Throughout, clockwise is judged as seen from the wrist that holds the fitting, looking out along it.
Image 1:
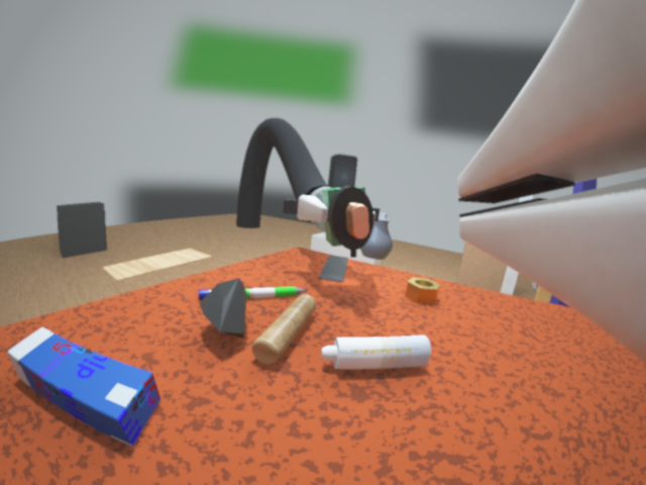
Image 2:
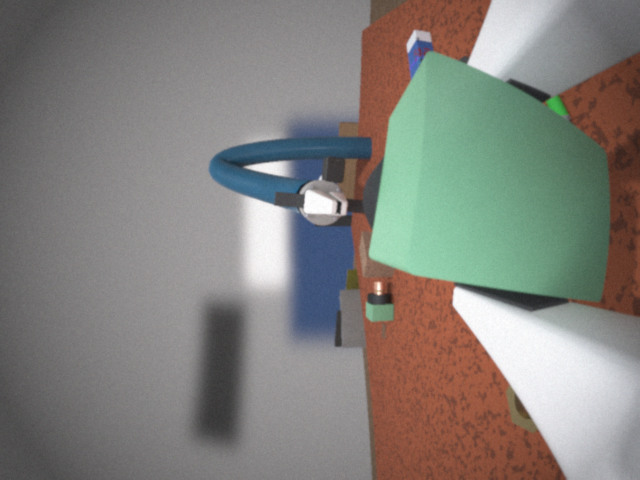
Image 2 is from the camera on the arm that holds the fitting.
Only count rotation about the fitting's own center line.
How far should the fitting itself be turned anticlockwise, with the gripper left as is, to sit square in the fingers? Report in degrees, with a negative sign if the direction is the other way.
11
